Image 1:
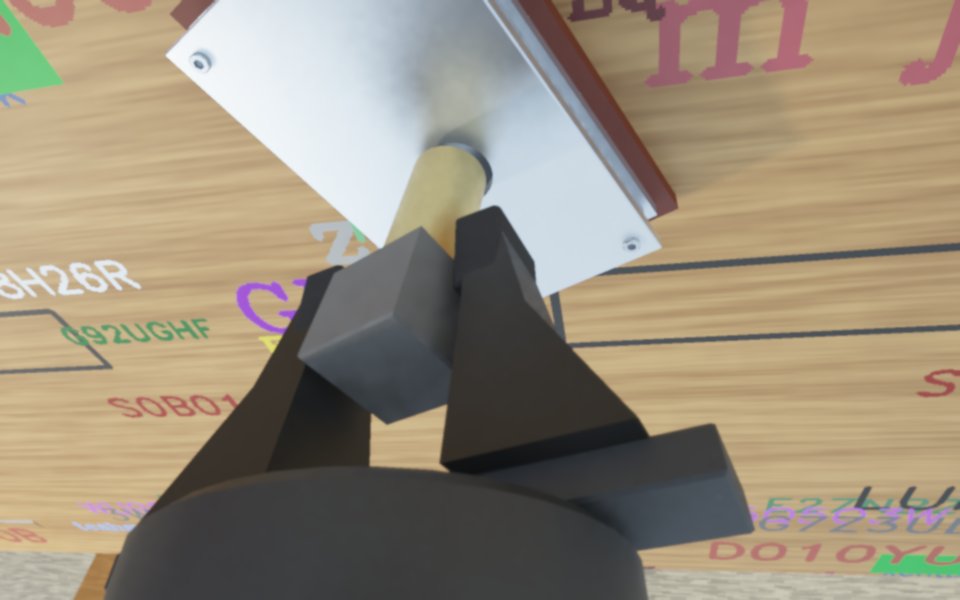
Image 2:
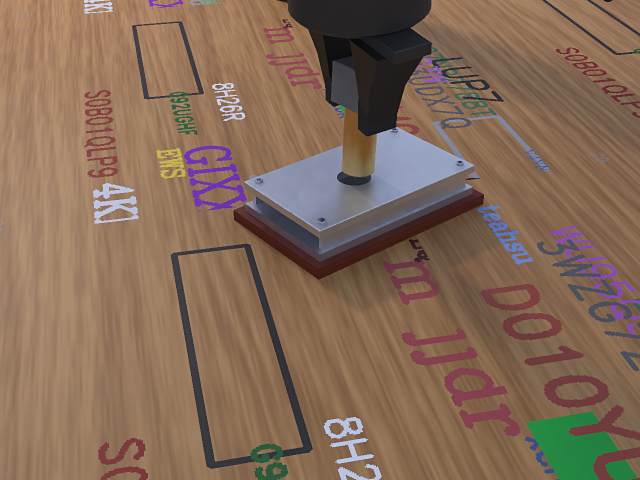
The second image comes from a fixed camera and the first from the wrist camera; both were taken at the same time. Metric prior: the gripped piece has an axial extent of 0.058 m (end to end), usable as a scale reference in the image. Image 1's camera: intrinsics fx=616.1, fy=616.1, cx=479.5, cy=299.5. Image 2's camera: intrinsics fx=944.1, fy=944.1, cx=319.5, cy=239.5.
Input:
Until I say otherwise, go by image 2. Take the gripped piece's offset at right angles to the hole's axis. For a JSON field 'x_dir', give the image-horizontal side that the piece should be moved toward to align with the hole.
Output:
left

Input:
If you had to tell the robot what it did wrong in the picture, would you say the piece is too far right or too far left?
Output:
I'd say it's too far right.

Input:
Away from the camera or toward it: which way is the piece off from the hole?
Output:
away

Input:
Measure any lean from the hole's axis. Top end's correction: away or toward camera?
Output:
toward

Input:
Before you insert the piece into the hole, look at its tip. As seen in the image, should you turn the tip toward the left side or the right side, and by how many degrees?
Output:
The right side, 2 degrees

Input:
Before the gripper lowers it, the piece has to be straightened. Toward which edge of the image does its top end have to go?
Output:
Left

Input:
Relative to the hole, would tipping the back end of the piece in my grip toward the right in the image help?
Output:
No
